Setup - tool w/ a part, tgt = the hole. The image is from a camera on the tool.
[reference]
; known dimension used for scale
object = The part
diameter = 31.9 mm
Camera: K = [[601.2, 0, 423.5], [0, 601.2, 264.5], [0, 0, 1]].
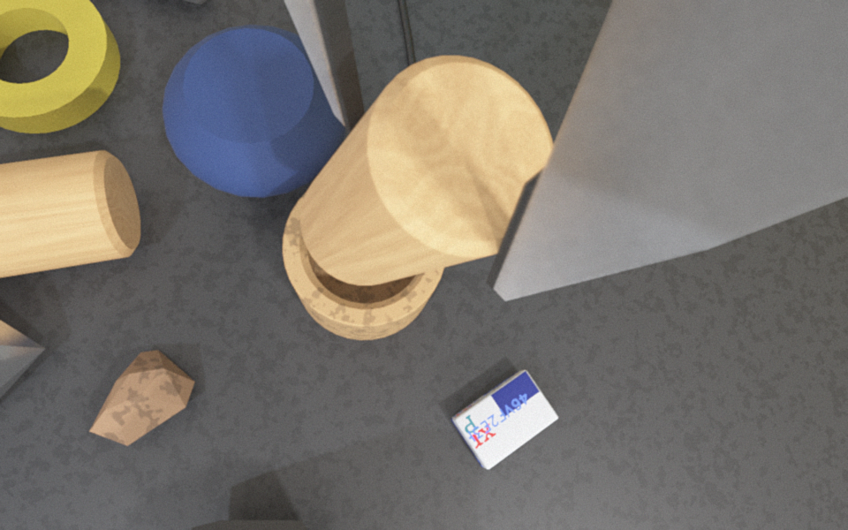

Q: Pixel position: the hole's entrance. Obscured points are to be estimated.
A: (365, 244)

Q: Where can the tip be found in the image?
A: (362, 223)

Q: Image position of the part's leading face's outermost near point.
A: (359, 277)

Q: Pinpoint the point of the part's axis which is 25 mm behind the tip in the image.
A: (392, 204)

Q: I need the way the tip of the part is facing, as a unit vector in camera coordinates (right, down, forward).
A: [-0.35, 0.10, 0.93]

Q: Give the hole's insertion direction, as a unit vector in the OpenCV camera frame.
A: [-0.10, 0.23, 0.97]

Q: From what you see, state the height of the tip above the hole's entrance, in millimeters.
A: 14.8

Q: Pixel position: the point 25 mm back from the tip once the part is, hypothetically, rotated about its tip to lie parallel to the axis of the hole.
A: (362, 188)

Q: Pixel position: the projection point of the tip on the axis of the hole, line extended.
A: (366, 229)

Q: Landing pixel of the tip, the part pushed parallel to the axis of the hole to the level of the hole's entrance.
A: (362, 239)

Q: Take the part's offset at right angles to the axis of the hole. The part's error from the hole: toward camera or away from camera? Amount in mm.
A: Away from camera, 1.5 mm.

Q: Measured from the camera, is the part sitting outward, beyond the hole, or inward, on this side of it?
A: Outward

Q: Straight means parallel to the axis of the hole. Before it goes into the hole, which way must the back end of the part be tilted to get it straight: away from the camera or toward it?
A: The back end must be tilted 7° away from the camera.

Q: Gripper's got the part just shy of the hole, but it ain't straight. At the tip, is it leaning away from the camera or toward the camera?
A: Away
